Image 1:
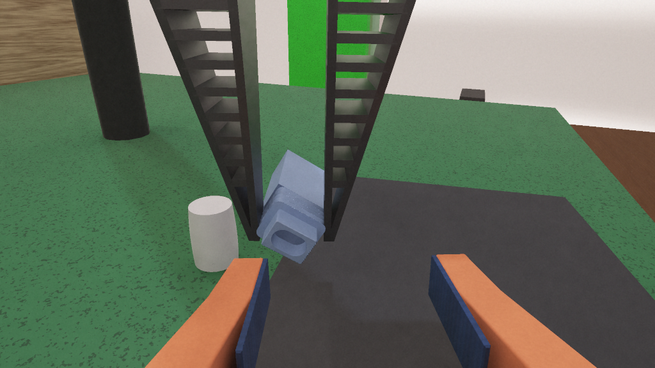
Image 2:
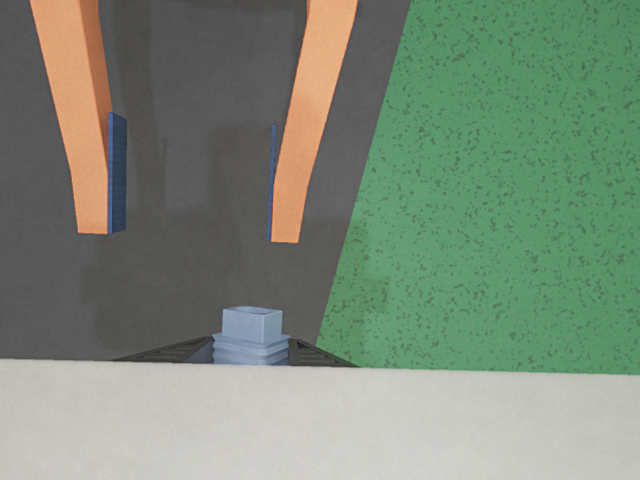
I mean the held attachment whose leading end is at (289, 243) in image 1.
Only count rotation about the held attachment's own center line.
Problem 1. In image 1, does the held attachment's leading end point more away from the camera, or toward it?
toward
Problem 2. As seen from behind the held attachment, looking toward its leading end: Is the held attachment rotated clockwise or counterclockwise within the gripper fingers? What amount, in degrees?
counterclockwise, 31°
